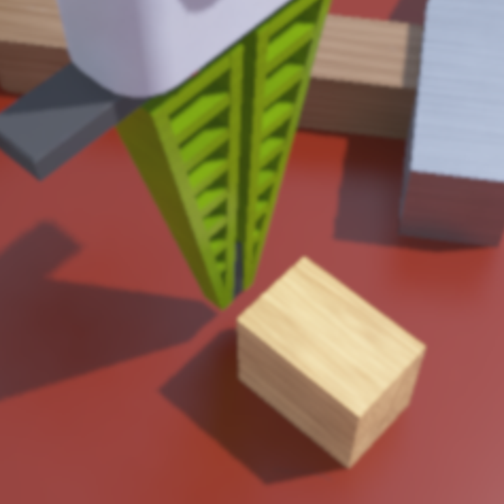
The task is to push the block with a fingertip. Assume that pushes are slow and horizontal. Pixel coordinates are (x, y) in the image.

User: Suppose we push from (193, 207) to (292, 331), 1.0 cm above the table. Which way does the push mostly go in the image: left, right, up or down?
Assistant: down

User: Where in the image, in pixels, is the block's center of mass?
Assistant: (326, 363)

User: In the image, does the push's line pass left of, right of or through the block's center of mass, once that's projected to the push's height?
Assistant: Through it

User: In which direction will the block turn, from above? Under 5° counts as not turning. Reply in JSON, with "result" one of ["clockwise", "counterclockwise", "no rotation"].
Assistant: {"result": "no rotation"}
